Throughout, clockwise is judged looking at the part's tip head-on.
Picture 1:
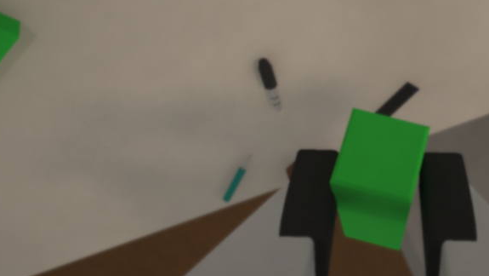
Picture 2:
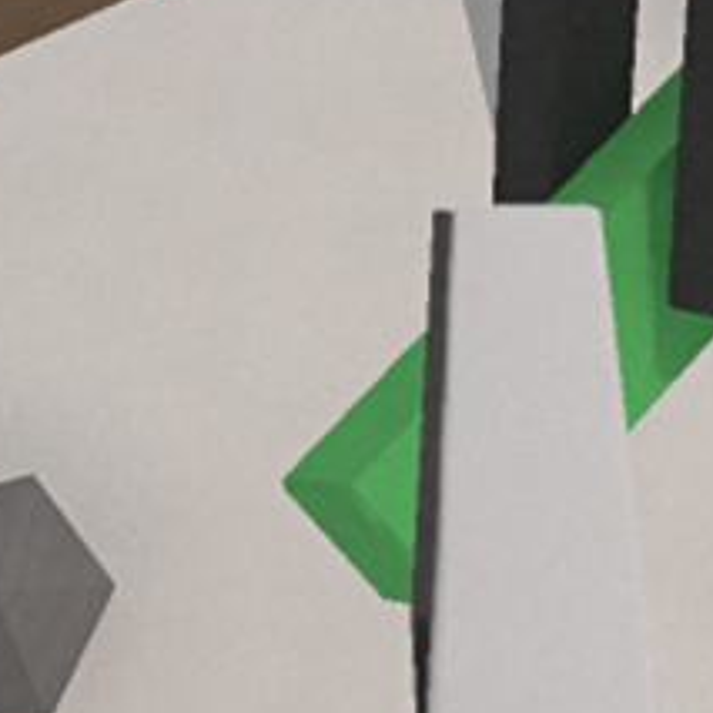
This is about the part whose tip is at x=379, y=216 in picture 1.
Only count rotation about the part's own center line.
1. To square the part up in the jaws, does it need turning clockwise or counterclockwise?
Clockwise
